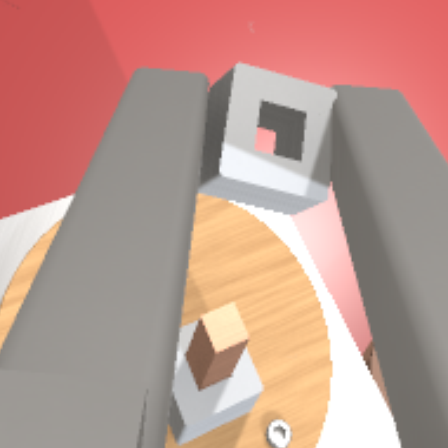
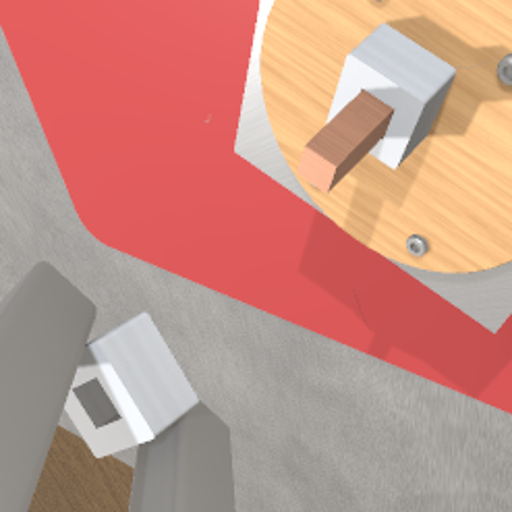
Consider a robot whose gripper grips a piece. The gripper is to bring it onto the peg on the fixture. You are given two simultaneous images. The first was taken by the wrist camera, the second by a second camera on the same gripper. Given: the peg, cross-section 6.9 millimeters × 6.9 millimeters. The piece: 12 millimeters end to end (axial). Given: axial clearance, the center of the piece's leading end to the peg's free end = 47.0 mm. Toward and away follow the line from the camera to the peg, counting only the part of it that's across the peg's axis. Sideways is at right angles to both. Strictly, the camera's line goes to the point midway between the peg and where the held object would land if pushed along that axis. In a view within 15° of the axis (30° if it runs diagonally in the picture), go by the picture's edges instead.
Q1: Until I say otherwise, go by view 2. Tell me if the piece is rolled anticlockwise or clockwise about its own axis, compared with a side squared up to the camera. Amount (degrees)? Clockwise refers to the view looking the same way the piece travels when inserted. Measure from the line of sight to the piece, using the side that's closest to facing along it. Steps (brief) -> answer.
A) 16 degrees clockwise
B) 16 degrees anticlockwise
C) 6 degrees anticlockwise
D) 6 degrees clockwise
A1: Across its leading end, its midline runs from (117, 326) to (170, 413)
Square to the camera, that would run from (114, 328) to (173, 412)
So it's rolled about 6° clockwise
Final answer: D
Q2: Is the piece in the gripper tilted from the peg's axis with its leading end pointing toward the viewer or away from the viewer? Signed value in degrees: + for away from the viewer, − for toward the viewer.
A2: 17
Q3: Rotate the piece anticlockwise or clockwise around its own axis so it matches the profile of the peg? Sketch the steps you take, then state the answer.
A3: Across its leading end, its midline runs from (117, 326) to (170, 413)
Matched to the peg, that would run from (107, 339) to (182, 402)
So it's rolled about 30° clockwise
Final answer: Anticlockwise
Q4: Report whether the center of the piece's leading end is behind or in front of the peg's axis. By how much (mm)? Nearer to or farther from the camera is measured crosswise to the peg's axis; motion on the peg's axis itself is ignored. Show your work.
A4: View 2: leading end at (144, 370), peg at (316, 170)
View 1: leading end at (251, 149), peg at (225, 326)
Let g be the gap along the axis, d the offset away from view 2's camera, and s the offset to the right in view 2
s ≈ 3.4 mm
In view 2 it looks 41.6 mm out along the axis: 0.77 g + 0.64 d - 0.01 s = 41.6
In view 1 it looks -7.4 mm across the axis (right is positive): -0.51 d - 0.86 s = -7.4
Solving: g = 46.8 mm, d = 8.8 mm
Final answer: Behind, 8.8 mm
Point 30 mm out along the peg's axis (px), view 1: (258, 252)
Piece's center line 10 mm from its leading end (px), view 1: (276, 133)
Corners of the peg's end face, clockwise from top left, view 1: (200, 315), (233, 301), (249, 337), (216, 352)
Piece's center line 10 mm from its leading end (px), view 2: (103, 398)
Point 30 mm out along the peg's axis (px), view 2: (211, 273)
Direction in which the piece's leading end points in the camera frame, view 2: [0.57, -0.50, 0.65]
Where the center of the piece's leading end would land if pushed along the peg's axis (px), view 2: (306, 205)
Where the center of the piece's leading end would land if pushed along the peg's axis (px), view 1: (202, 279)
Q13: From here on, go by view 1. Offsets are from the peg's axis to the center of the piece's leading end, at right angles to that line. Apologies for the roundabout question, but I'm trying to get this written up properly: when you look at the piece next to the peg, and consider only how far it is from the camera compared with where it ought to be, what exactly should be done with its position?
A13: Move it closer to the camera
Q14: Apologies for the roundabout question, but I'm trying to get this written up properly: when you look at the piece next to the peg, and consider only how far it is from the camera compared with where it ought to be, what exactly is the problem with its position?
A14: It's too far from the camera
